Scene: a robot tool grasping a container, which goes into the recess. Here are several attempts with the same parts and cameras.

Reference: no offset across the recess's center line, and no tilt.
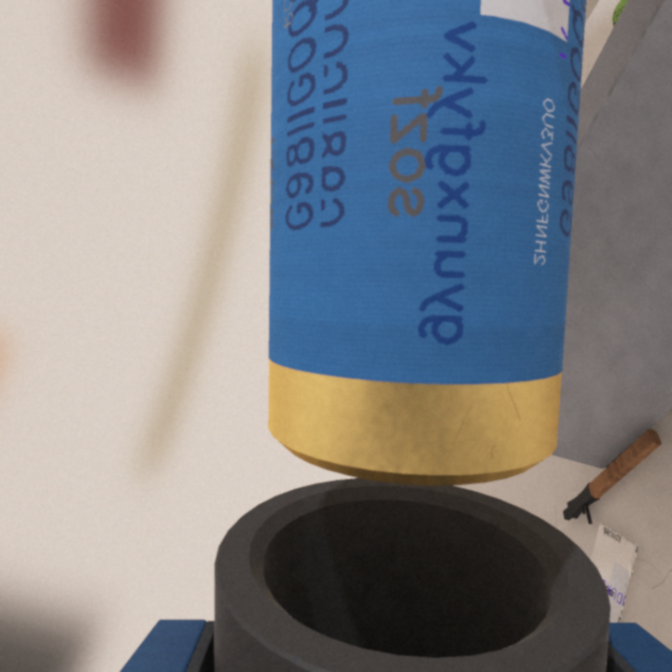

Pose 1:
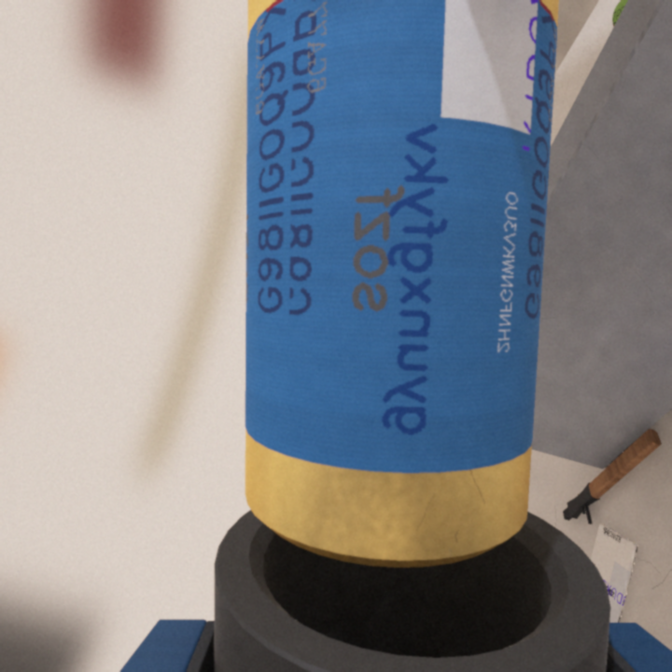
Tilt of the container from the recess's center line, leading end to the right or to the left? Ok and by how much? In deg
0.0 degrees
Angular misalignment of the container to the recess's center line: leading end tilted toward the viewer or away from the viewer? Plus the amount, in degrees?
0.0 degrees
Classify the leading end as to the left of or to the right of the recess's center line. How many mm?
3.3 mm left
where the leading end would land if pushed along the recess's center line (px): (380, 544)

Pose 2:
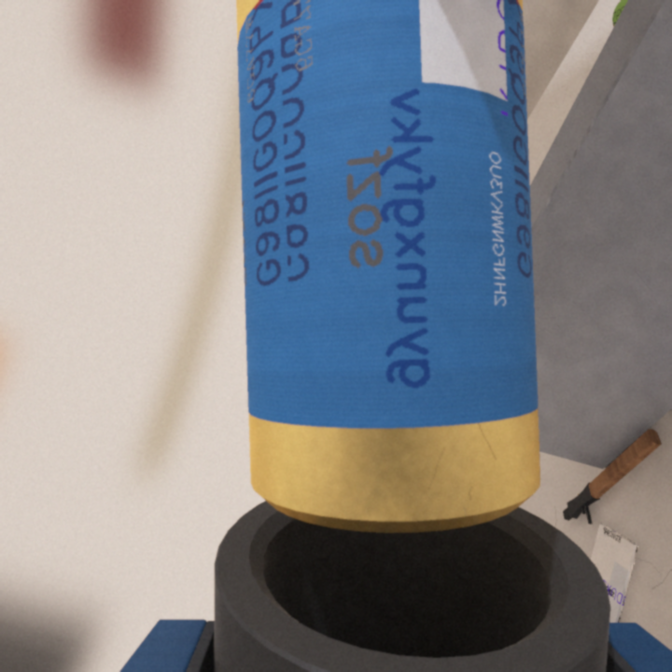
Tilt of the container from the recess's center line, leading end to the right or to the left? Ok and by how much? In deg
4.0 degrees right
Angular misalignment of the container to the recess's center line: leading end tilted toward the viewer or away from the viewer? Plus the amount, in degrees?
5.6 degrees toward
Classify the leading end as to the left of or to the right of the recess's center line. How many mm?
1.9 mm left
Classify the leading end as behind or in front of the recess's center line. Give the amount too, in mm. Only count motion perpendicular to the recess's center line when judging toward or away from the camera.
1.6 mm in front
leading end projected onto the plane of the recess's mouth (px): (389, 549)

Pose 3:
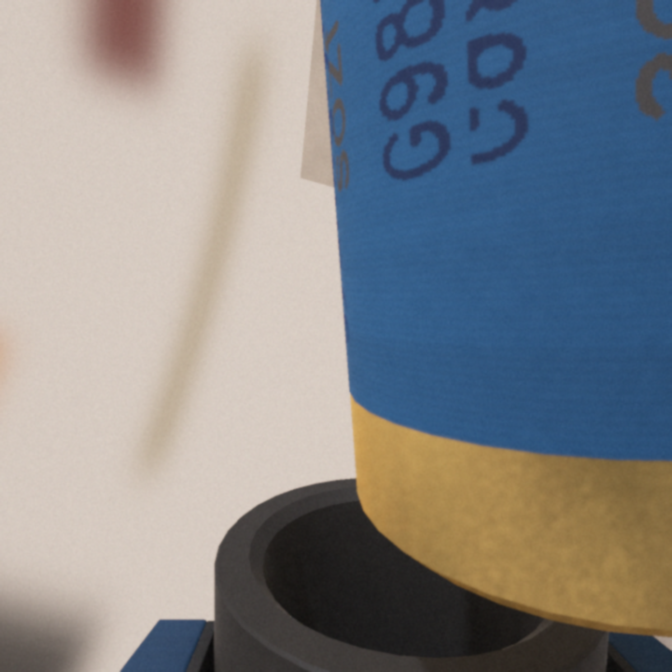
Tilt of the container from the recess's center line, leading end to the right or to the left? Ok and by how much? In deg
4.7 degrees right
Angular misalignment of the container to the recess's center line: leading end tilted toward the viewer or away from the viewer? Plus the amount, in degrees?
4.1 degrees away
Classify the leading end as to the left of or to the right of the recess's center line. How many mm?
19.0 mm right
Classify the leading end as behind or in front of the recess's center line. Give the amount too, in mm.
21.7 mm in front

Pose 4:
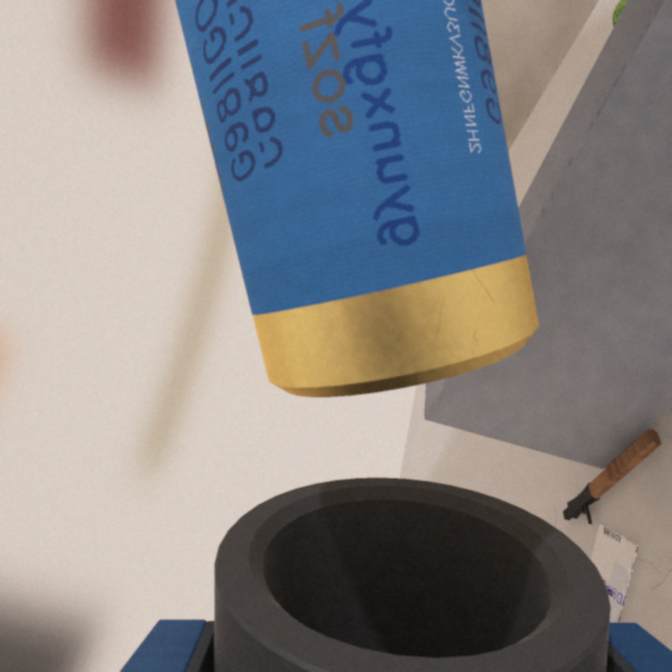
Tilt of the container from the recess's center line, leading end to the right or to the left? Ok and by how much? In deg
13.7 degrees right
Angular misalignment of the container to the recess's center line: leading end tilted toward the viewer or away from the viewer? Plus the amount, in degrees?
3.3 degrees away
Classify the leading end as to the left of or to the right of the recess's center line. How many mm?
1.3 mm left
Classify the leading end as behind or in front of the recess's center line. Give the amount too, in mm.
3.8 mm behind
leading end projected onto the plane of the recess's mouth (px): (394, 532)

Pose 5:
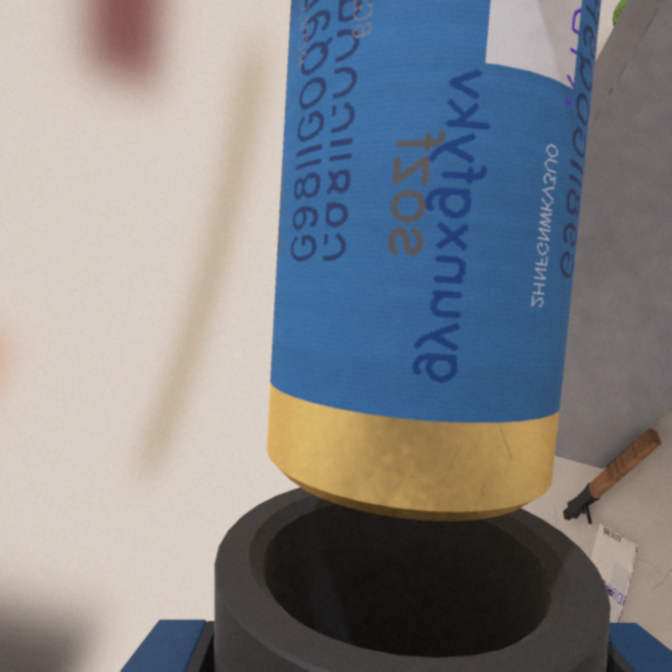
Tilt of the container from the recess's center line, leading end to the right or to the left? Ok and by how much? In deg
2.3 degrees left
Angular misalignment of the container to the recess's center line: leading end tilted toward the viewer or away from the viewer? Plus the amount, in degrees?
1.1 degrees toward
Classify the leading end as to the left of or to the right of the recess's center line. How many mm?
0.3 mm left
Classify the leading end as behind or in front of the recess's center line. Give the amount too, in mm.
0.1 mm behind
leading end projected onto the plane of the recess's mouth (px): (400, 544)

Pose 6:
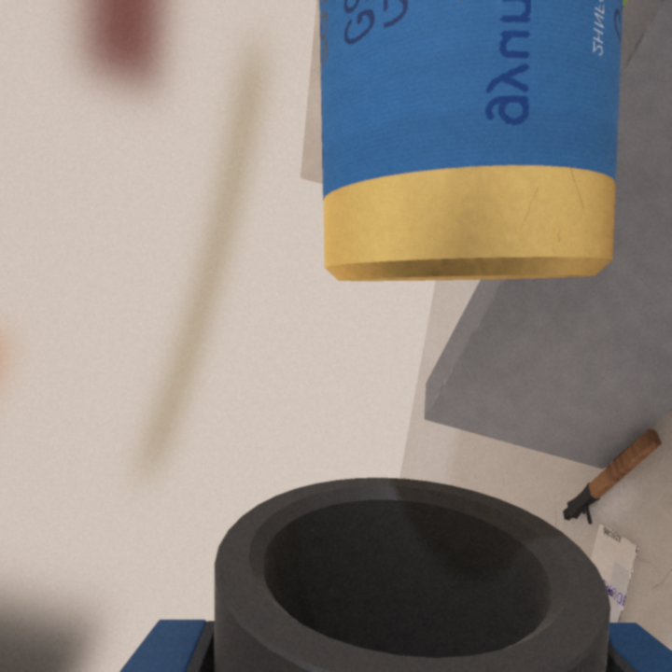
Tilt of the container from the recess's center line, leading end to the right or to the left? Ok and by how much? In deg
2.1 degrees right
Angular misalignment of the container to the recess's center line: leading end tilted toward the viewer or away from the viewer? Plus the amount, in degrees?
0.7 degrees away
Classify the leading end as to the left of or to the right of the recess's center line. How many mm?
6.9 mm right
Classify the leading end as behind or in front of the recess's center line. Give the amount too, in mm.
5.5 mm behind
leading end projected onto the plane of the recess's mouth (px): (446, 533)

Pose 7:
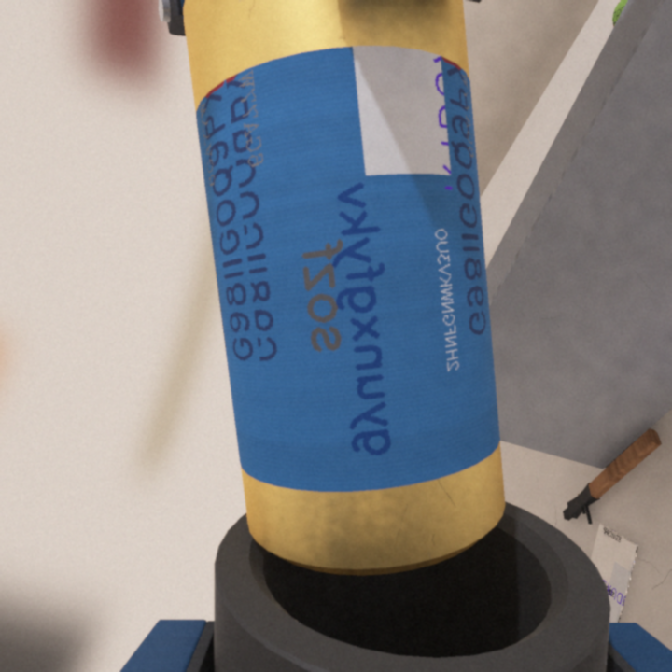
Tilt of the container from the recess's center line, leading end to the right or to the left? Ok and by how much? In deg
7.5 degrees right
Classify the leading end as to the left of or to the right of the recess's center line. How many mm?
4.5 mm left
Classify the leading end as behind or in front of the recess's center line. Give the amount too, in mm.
5.7 mm behind
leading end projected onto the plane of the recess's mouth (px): (374, 525)
